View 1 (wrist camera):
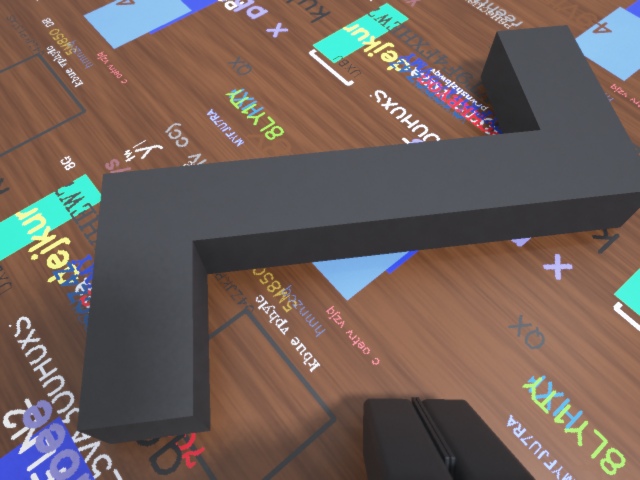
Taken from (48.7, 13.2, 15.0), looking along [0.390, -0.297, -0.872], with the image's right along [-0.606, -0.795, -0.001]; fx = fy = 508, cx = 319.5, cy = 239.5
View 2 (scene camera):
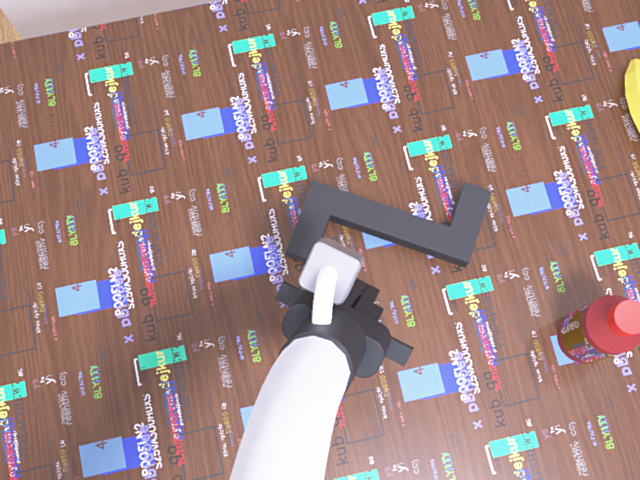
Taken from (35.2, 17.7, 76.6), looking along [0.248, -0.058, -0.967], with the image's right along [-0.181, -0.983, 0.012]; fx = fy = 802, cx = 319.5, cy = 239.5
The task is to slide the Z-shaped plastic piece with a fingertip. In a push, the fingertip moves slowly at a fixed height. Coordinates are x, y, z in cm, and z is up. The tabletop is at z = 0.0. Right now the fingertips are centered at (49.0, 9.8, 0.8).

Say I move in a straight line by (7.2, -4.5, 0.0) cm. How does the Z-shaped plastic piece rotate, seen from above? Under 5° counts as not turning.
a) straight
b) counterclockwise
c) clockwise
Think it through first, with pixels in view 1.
The push goes from (414, 427) to (370, 172).
In view 1, it goes mostly up.
The center of mass is at (374, 202). Projected to the push's height, it's at (373, 207).
The push's line passes through the center of mass.
Pushing up, through the center of mass, slides it with almost no turn.
Answer: a
